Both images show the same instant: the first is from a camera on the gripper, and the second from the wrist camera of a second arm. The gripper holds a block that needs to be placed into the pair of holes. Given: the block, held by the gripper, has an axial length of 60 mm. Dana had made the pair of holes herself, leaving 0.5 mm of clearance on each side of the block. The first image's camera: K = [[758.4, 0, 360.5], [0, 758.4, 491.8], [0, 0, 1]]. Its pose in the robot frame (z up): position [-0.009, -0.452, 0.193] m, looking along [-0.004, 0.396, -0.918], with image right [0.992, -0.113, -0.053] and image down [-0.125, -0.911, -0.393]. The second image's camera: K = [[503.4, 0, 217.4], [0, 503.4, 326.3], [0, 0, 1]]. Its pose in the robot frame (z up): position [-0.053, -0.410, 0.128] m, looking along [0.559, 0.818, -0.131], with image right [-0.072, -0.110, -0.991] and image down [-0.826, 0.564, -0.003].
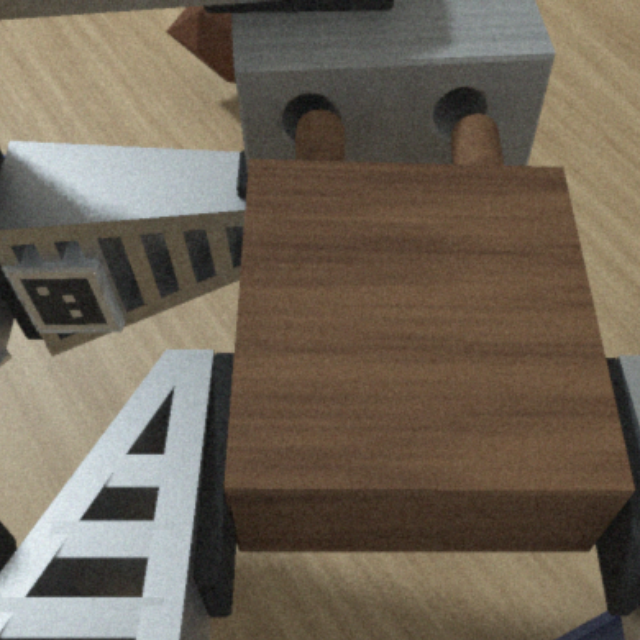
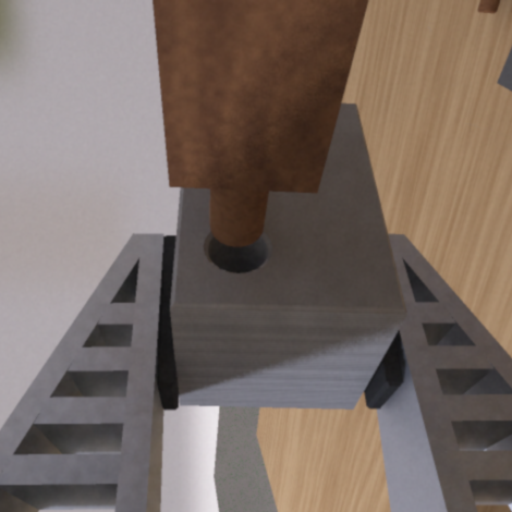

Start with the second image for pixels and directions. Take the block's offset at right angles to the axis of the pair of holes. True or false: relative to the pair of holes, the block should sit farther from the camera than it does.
False
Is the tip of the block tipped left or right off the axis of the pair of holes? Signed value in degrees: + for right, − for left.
0
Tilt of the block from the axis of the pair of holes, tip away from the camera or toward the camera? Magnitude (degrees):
Away, 5°
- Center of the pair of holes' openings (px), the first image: (385, 118)
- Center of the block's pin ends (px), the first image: (397, 131)
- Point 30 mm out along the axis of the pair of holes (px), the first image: (416, 277)
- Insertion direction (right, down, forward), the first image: [-0.11, -0.87, 0.48]
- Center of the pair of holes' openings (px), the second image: (237, 190)
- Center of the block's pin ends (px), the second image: (238, 167)
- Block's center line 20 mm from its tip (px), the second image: (248, 15)
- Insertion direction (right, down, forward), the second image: [-0.02, 0.56, 0.83]
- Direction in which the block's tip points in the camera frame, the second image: [-0.02, 0.49, 0.87]
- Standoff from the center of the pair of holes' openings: 2.9 mm
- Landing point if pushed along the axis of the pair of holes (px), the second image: (237, 184)
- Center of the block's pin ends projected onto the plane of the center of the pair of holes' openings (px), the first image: (394, 118)
